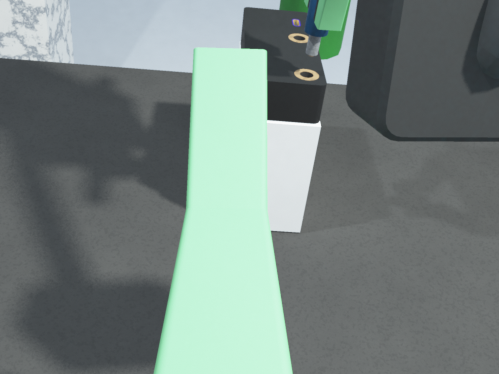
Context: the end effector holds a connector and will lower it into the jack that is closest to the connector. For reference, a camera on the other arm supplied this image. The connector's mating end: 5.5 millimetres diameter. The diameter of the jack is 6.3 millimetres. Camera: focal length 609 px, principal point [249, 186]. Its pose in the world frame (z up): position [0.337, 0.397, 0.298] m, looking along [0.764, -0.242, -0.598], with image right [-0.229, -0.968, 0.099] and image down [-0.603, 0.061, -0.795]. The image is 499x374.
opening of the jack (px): [306, 74]
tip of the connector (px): [311, 54]
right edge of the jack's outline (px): [313, 75]
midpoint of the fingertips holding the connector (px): [321, 15]
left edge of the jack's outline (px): [299, 73]
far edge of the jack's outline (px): [307, 71]
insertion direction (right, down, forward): [-0.10, 0.80, 0.60]
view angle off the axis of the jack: 64°
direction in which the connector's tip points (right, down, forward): [-0.13, 0.77, 0.62]
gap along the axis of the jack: 10 mm
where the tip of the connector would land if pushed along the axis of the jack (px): [307, 74]
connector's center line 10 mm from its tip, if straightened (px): [314, 33]
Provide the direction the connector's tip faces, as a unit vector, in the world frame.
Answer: [0.04, 0.02, -1.00]
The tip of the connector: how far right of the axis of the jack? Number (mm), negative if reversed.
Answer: 0
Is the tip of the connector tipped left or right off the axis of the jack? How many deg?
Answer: 2° left
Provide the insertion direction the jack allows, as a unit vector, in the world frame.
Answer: [0.00, 0.00, -1.00]
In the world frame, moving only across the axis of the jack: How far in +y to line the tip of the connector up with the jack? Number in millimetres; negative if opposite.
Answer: 1
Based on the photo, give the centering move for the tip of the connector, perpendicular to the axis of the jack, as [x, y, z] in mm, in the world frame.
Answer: [-0.4, 0.7, 0.0]
